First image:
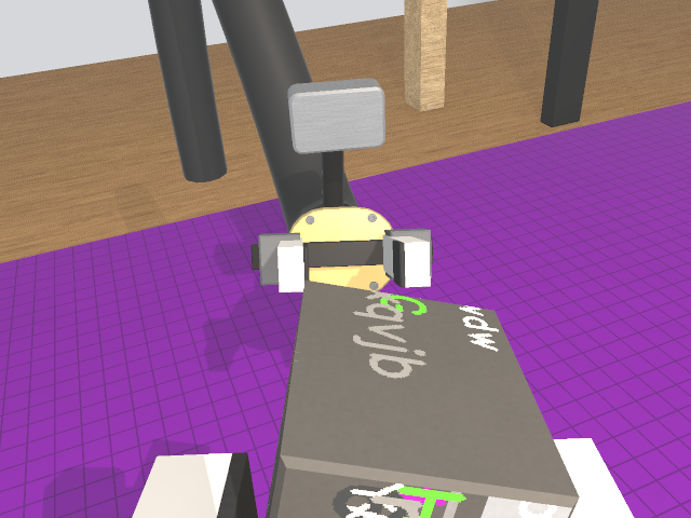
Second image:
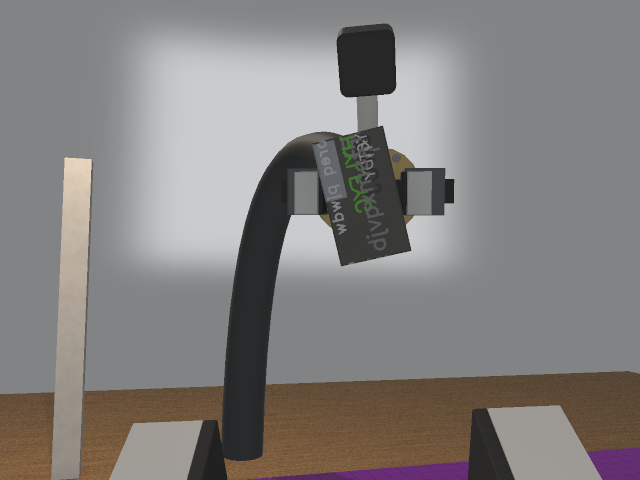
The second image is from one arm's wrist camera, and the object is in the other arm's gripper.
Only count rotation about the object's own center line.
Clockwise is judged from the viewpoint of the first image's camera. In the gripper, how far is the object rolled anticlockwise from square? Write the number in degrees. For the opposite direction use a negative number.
-13
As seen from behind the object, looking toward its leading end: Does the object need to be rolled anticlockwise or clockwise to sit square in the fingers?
anticlockwise
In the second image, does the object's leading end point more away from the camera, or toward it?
toward
